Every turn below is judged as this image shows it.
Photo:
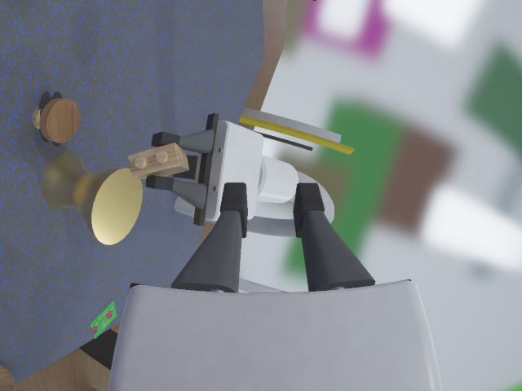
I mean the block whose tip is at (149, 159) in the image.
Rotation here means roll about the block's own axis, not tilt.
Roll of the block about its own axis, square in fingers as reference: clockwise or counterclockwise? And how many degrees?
counterclockwise, 20°
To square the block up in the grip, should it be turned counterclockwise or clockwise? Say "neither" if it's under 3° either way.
clockwise
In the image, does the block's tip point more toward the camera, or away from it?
toward
